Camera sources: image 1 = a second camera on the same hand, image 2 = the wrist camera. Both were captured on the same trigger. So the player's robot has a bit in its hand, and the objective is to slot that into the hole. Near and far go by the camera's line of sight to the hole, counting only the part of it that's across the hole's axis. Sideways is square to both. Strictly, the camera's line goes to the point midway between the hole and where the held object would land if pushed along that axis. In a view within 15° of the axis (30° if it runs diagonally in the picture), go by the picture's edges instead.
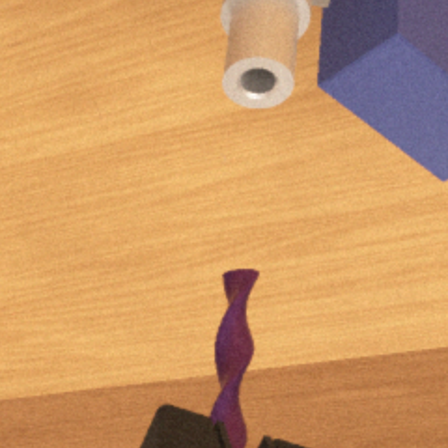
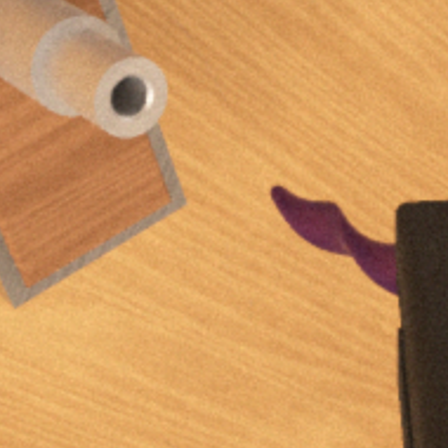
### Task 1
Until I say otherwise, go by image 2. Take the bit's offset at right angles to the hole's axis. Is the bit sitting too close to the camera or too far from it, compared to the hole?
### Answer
Too close
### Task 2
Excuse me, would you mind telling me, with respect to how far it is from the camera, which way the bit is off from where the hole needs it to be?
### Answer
Too near the camera
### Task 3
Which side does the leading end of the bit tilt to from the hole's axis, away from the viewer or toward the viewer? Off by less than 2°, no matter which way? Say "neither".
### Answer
neither
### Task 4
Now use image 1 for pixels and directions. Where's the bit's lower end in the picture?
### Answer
(241,273)
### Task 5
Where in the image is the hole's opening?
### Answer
(257,83)
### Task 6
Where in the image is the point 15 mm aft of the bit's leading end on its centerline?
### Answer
(234,352)
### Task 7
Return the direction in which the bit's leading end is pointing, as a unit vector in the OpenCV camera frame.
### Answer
[0.17, -0.84, 0.52]
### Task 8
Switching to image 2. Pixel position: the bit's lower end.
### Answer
(284,200)
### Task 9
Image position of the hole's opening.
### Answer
(131,98)
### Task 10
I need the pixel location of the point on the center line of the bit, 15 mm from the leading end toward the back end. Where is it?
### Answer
(353,241)
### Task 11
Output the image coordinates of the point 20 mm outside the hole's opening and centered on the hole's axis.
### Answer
(199,137)
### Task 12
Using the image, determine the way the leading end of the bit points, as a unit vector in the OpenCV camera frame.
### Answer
[-0.57, -0.38, 0.73]
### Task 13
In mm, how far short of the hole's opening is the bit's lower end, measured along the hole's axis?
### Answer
44.5 mm
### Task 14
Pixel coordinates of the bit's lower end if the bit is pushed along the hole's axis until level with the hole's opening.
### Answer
(120,101)
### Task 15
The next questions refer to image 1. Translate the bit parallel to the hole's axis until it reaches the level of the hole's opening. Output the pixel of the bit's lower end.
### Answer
(261,76)
